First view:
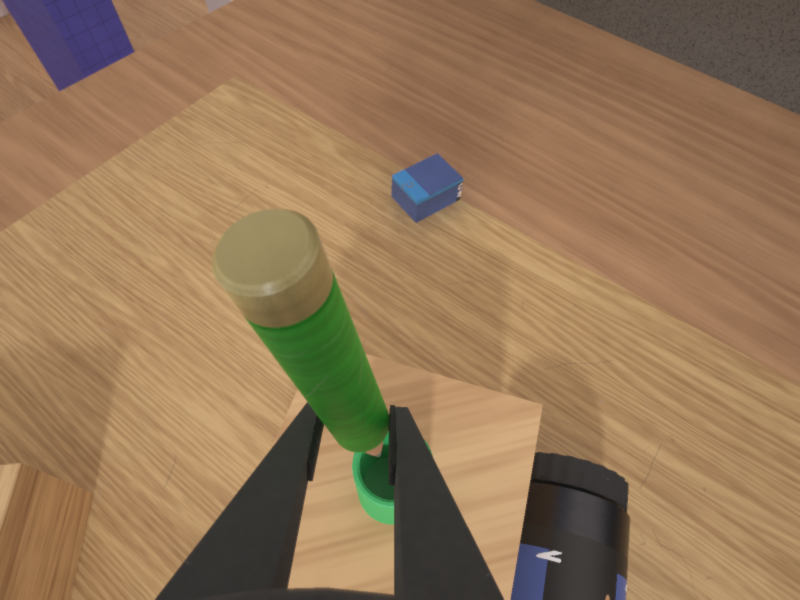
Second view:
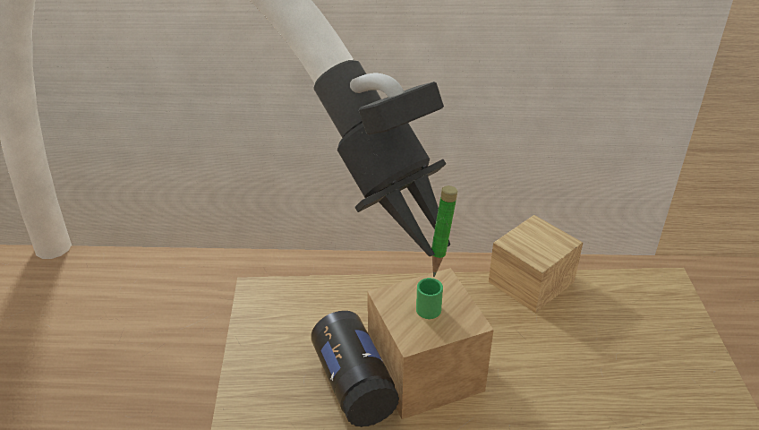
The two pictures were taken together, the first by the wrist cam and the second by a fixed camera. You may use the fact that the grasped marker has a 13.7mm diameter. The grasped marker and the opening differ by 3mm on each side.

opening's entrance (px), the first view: (393, 464)
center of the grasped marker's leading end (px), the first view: (378, 454)
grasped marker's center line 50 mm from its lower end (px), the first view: (339, 384)
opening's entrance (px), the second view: (430, 286)
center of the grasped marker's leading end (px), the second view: (433, 276)
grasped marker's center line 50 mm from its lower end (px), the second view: (442, 232)
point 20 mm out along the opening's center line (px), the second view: (430, 270)
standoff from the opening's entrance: 9.9 mm
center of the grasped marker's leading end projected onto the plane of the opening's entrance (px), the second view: (433, 284)
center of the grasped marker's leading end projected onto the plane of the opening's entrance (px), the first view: (378, 463)
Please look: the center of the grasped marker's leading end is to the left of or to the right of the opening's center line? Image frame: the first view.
left
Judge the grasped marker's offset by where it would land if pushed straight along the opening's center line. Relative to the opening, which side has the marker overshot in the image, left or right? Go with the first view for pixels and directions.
Left
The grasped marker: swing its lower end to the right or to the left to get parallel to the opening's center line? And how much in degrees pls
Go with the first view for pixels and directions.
left, 8 degrees
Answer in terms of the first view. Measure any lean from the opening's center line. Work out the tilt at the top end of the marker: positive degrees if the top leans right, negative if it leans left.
-8°
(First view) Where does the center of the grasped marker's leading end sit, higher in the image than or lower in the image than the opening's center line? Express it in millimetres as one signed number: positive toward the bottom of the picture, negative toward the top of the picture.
-0.1
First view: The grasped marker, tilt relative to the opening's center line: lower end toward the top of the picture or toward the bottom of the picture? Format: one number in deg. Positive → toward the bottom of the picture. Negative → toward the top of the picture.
0
